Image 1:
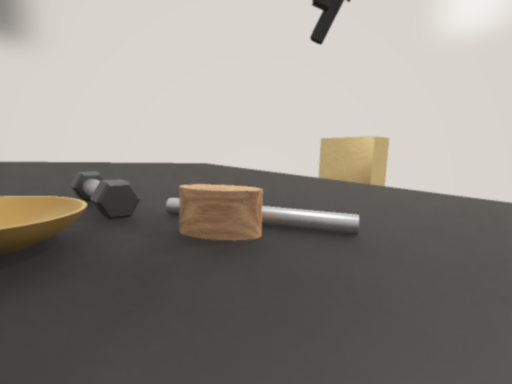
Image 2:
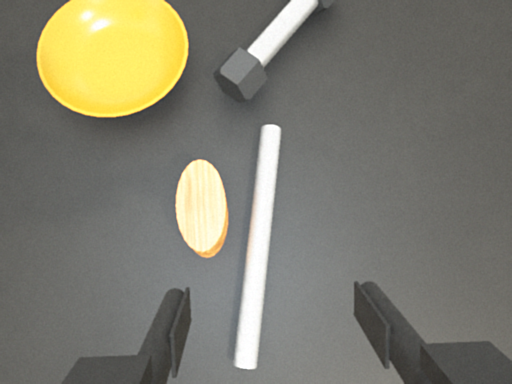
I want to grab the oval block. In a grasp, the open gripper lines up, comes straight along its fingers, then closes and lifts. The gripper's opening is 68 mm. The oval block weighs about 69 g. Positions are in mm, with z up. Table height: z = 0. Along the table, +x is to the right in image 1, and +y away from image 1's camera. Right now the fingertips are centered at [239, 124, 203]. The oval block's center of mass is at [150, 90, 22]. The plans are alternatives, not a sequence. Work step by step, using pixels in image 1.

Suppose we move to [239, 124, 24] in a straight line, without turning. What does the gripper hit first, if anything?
Path of the gripper's tip: [317, 26] to [307, 205]
Height above the table: 203 mm to 24 mm
Nothing is in the way.
Answer: Nothing

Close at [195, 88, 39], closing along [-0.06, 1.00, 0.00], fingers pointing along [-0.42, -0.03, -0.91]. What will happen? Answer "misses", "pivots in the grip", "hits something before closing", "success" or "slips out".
Open fingertips: [264, 190] and [271, 201]
Their height above the table: 39 mm
Way in: clear.
The fingers overlap it by 3 mm from their tips.
They meet a corner or a slope.
That's too steep for friction to hold.
Answer: slips out

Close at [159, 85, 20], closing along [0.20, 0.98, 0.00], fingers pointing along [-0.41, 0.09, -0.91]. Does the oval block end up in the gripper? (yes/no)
Open fingertips: [217, 222] and [238, 207]
Their height above the table: 20 mm
Way in: clear.
The fingers overlap it by 30 mm from their tips.
Width at the pads: 40 mm
Once gripped, the pads press on it head-on.
Weight: about 69 g
Center of mass: [220, 210]
The pads can hold that.
Answer: yes

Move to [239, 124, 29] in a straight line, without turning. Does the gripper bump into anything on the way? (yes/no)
Path of the gripper's tip: [317, 26] to [307, 200]
Height above the table: 203 mm to 29 mm
Nothing is in the way.
Answer: no

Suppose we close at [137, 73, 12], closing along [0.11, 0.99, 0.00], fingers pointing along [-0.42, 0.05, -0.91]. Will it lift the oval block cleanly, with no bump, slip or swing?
Open fingertips: [190, 236] and [213, 216]
Their height above the table: 12 mm
Way in: a finger hits the oval block at [236, 186].
Answer: No

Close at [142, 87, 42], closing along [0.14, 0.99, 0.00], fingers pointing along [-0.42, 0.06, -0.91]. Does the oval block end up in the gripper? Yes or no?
Open fingertips: [198, 195] and [220, 186]
Their height above the table: 42 mm
Way in: clear.
The fingers overlap it by 6 mm from their tips.
Width at the pads: 41 mm
Once gripped, the pads press on it head-on.
Weight: about 69 g
Center of mass: [220, 210]
The pads can hold that.
Answer: Yes

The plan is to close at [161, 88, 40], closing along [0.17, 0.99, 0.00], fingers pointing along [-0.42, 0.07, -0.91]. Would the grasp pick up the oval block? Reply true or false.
Open fingertips: [221, 197] and [240, 188]
Their height above the table: 40 mm
Way in: clear.
The fingers overlap it by 8 mm from their tips.
Width at the pads: 40 mm
Once gripped, the pads press on it head-on.
Weight: about 69 g
Center of mass: [220, 210]
The pads can hold that.
Answer: true
